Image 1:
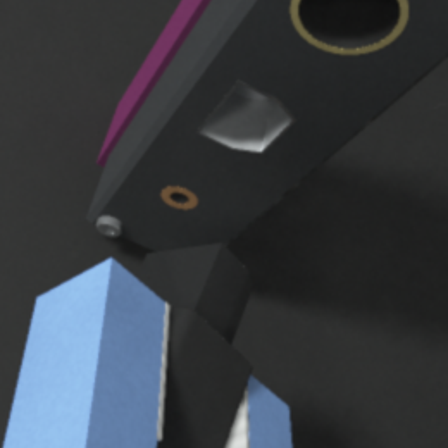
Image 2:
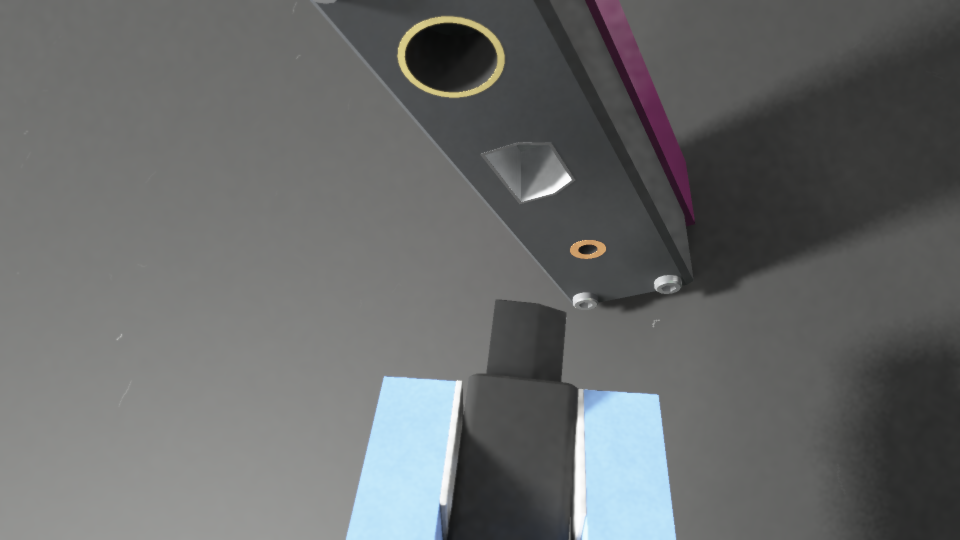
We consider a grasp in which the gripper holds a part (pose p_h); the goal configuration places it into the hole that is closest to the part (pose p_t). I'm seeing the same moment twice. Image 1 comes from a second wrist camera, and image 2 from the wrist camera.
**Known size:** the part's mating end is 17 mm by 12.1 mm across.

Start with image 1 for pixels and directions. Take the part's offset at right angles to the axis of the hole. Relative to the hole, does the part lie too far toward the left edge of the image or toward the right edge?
It lies too far toward the left edge.
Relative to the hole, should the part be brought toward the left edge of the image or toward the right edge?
It should be brought toward the right edge.
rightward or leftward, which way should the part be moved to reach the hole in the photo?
rightward
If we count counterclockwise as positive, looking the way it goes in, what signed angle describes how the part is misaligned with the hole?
-26°
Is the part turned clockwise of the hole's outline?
Yes.
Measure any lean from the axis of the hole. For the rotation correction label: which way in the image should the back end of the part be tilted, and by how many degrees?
Right, 8°
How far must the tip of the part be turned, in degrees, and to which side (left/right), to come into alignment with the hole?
8 degrees, left
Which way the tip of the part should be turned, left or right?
It should be turned to the left.
